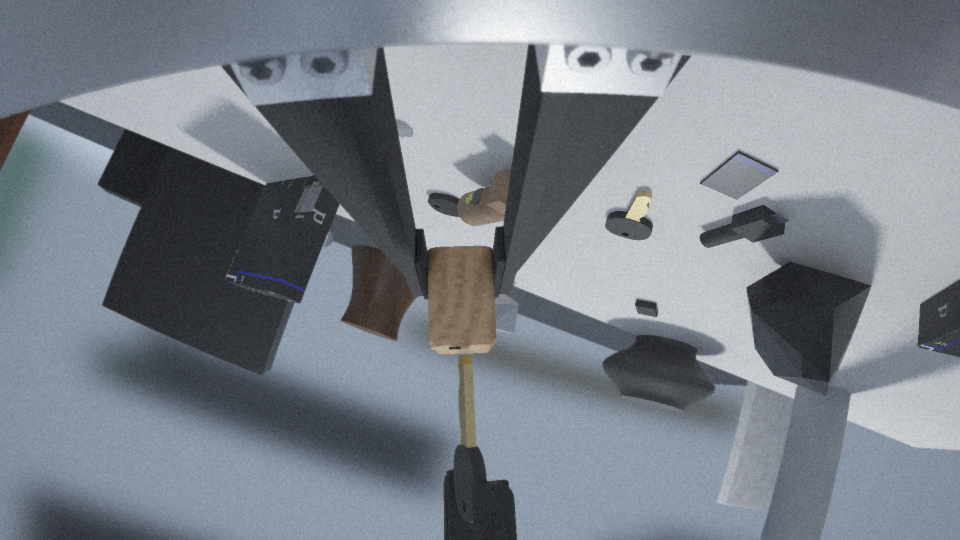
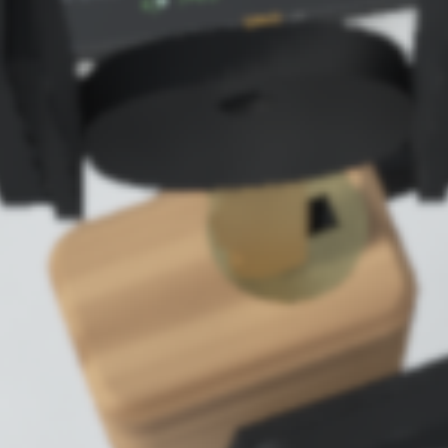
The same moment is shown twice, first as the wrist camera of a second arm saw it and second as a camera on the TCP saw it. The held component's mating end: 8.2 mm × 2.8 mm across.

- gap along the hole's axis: 2 mm
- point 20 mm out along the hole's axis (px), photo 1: (457, 416)
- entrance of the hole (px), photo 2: (286, 226)
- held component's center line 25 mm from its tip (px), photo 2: (250, 171)
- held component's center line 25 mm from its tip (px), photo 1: (467, 438)
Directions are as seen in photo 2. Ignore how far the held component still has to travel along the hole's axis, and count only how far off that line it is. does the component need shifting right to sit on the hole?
yes
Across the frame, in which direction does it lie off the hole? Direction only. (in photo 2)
left
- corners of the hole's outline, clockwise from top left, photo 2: (233, 225), (326, 192), (340, 226), (246, 260)
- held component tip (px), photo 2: (256, 261)
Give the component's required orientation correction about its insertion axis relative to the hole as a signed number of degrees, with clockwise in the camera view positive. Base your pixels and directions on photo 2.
-15°
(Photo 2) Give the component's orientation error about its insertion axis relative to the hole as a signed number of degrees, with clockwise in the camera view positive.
15°
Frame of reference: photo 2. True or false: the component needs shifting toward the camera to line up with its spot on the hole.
False
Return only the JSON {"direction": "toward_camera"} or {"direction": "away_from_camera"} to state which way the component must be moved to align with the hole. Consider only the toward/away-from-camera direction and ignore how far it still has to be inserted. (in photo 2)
{"direction": "away_from_camera"}
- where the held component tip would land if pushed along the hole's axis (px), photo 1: (464, 349)
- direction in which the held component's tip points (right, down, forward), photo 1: [-0.04, -0.97, 0.24]
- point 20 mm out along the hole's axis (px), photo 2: (286, 151)
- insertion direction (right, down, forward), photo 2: [-0.01, 0.37, 0.93]
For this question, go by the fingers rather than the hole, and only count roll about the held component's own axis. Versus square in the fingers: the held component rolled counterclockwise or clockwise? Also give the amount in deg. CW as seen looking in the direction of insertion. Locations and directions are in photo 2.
3° counterclockwise
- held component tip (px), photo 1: (464, 355)
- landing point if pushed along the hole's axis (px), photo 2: (257, 267)
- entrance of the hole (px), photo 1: (454, 348)
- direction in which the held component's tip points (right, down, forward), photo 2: [-0.01, 0.37, 0.93]
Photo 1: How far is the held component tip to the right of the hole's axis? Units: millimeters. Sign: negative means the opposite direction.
+3
